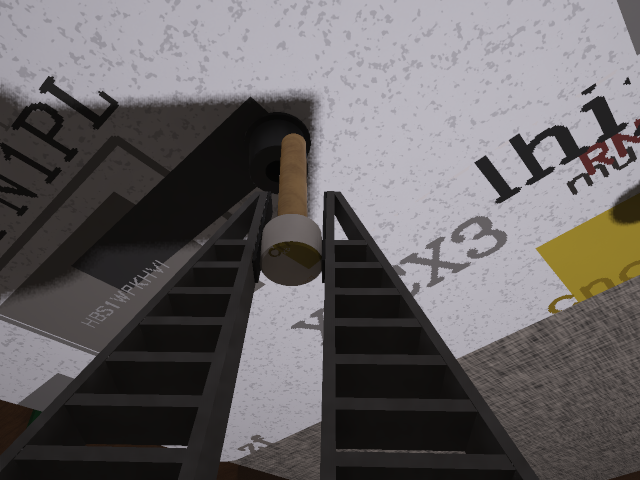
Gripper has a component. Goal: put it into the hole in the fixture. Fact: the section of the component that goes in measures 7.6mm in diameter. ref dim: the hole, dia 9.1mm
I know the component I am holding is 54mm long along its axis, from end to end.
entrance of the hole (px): [278, 171]
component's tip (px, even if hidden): [293, 142]
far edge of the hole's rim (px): [279, 182]
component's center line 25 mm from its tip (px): [292, 190]
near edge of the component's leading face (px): [293, 134]
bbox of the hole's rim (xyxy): [265, 160, 292, 182]
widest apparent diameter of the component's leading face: 18 px
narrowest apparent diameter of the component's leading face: 16 px
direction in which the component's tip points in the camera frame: [-0.02, -0.67, 0.74]
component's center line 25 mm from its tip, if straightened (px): [298, 193]
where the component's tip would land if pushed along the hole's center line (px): [293, 135]

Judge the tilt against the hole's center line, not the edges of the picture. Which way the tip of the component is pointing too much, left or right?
It points too much to the right.

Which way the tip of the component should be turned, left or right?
It should be turned to the left.

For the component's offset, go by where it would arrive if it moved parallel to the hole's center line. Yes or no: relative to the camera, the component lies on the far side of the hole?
No

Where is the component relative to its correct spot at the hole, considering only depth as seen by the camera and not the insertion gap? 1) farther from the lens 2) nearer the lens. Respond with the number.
2

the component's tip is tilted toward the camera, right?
no
